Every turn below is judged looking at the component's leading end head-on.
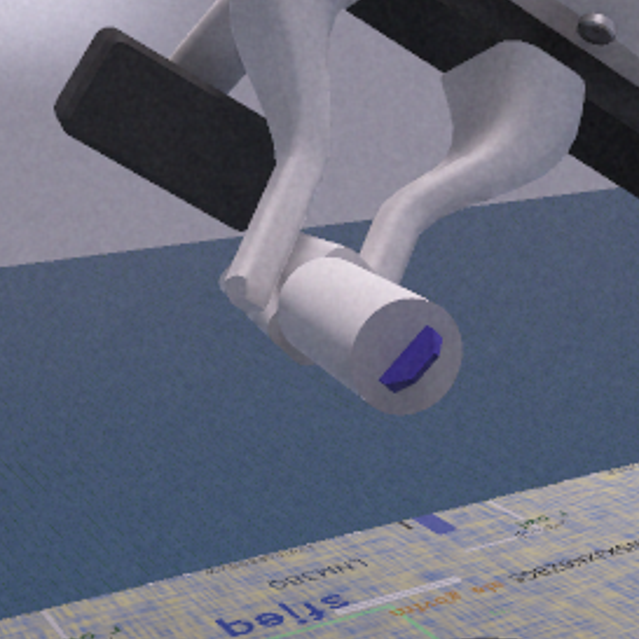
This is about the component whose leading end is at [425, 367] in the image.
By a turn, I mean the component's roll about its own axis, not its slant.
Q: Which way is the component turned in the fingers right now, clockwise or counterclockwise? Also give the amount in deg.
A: clockwise, 12.8 deg
